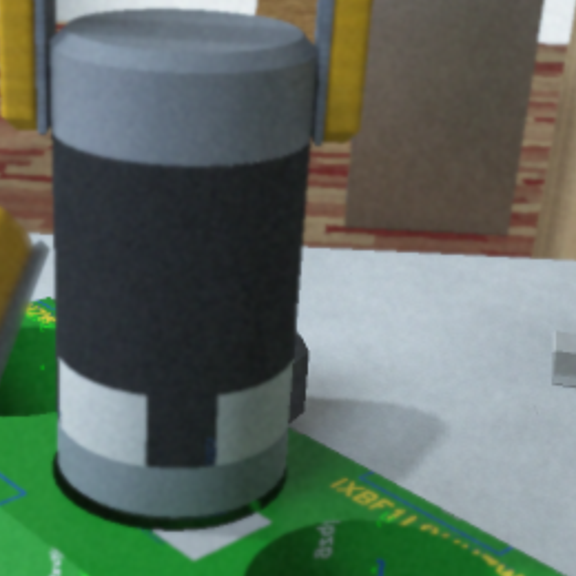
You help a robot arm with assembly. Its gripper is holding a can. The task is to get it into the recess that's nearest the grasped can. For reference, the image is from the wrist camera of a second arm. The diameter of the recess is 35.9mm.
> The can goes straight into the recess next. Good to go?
Yes. It's lined up and straight, so guide it straight in.
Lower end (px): (171, 465)
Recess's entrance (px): (169, 465)
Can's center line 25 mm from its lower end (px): (176, 314)
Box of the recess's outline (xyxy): [52, 409, 286, 531]
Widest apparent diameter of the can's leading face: 199 px
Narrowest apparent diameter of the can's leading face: 103 px
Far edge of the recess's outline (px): (171, 409)
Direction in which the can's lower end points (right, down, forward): [-0.03, 0.90, 0.44]
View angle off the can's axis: 59°
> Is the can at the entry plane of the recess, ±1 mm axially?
Yes
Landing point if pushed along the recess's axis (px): (171, 466)
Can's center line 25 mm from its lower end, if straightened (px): (176, 314)
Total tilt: 0°
